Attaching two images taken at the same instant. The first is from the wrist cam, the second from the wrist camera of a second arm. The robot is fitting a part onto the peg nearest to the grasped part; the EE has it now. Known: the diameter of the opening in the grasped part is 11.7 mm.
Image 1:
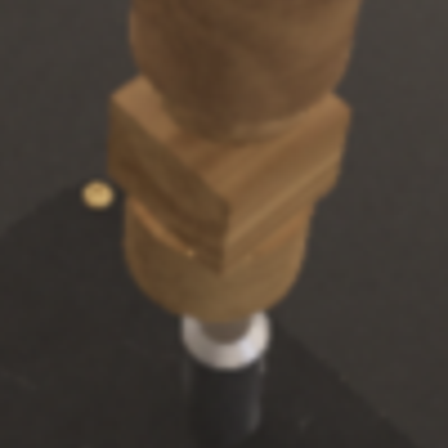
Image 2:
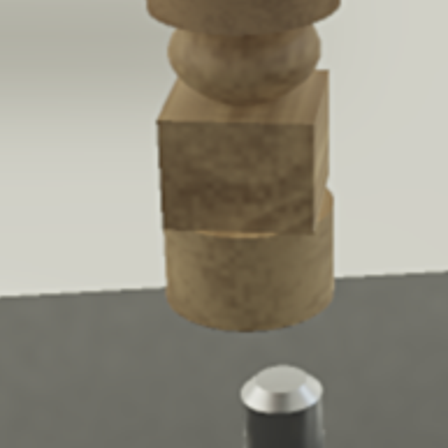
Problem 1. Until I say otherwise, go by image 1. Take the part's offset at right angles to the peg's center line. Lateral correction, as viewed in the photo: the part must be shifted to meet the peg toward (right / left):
Right

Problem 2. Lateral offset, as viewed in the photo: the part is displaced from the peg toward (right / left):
Left

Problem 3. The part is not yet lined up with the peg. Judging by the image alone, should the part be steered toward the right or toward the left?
Toward the right

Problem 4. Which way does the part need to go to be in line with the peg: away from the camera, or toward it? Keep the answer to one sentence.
It needs to go toward the camera.

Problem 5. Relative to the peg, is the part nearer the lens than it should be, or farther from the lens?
Farther

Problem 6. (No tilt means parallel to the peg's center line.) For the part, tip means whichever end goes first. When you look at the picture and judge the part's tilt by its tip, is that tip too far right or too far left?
The tip is too far left.
